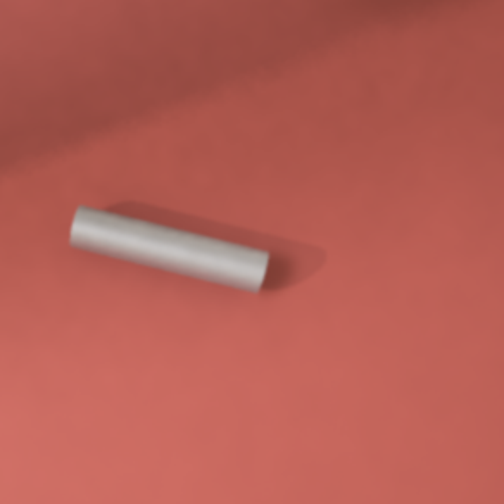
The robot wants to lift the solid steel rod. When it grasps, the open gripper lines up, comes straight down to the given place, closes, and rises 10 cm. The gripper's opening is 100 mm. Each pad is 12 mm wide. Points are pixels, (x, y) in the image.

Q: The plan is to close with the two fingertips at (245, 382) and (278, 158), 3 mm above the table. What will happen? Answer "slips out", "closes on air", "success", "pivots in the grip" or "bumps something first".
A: success
